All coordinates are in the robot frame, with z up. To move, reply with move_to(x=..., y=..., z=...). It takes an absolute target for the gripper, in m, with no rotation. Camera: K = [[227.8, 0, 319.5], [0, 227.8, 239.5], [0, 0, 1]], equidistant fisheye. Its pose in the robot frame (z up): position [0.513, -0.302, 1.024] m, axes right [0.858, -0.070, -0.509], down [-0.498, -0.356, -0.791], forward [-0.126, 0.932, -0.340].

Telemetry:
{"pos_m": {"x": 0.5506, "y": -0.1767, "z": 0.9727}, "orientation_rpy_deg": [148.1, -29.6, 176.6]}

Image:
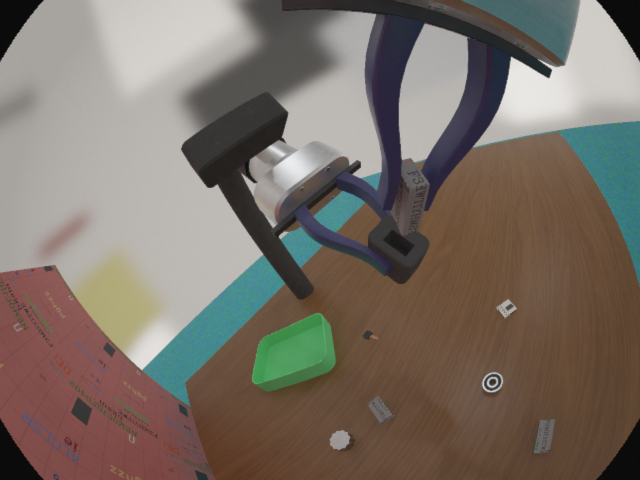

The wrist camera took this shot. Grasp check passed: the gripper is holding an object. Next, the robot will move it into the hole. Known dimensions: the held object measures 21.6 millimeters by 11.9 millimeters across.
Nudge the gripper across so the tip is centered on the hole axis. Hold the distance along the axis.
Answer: move_to(x=0.5506, y=-0.1770, z=0.9724)
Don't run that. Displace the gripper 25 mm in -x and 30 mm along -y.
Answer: move_to(x=0.5256, y=-0.2067, z=0.9727)
